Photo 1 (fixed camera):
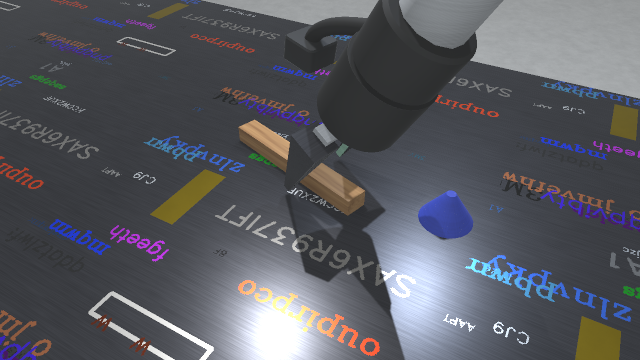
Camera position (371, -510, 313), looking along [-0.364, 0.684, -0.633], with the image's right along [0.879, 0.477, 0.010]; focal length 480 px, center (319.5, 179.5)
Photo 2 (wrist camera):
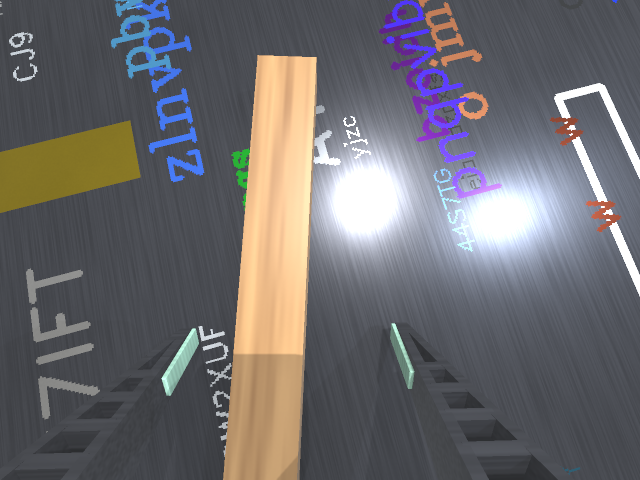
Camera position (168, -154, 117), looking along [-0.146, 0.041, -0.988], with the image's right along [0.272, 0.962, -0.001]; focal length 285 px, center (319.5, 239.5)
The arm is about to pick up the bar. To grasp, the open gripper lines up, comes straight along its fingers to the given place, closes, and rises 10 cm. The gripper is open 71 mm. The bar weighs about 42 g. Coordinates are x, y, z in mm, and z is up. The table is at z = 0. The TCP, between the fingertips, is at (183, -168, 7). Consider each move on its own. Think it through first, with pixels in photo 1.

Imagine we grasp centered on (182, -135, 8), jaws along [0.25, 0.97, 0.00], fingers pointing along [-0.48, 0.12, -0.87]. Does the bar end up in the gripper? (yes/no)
Open fingertips: (306, 167) and (350, 139)
Their height above the table: 8 mm
Way in: a finger hits the bar at (311, 164).
Answer: no

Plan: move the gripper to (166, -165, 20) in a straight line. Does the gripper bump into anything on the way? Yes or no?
Path of the gripper's tip: (314, 169) to (301, 153)
Height above the table: 7 mm to 20 mm
Nothing is in the way.
Answer: No

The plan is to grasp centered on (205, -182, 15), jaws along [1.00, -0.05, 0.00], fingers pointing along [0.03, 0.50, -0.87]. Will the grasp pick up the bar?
Open fingertips: (297, 165) and (359, 189)
Their height above the table: 15 mm
Way in: a finger hits the bar at (358, 191).
Answer: No.

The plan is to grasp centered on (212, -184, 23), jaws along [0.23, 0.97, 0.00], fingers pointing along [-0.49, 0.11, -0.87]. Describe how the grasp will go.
Open fingertips: (308, 192) and (356, 158)
Their height above the table: 23 mm
Way in: clear.
Between the pads: nothing. They close 5 mm short of it.
Answer: The fingers miss it, and close on air.

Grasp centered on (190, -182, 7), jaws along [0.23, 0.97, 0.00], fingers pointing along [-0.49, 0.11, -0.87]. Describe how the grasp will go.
Open fingertips: (289, 196) and (336, 163)
Their height above the table: 7 mm
Way in: clear.
The fingers overlap it by 14 mm from their tips.
Width at the pads: 23 mm
Once gripped, the pads press on it about 5° from head-on.
Weight: about 42 g
Center of mass: (296, 163)
The pads can hold that.
Answer: It's held firmly, and lifts cleanly.

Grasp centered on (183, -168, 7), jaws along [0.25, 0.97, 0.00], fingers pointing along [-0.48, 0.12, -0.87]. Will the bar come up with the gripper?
Open fingertips: (290, 185) and (337, 154)
Their height above the table: 7 mm
Way in: clear.
The fingers overlap it by 14 mm from their tips.
Width at the pads: 22 mm
Once gripped, the pads press on it head-on.
Weight: about 42 g
Center of mass: (296, 163)
The pads can hold that.
Answer: Yes.
